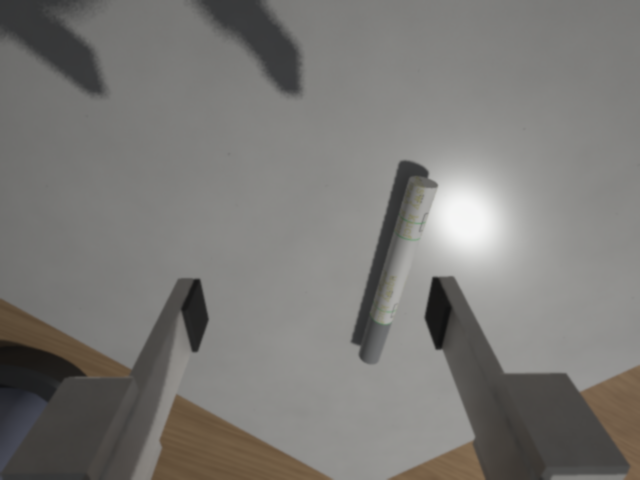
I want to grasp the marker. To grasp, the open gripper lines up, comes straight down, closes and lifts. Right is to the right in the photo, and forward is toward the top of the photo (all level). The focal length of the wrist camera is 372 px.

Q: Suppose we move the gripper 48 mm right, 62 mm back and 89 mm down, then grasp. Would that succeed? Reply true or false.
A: true

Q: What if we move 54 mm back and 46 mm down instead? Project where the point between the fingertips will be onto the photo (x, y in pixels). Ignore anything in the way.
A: (316, 318)

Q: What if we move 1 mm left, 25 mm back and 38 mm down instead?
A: (315, 286)
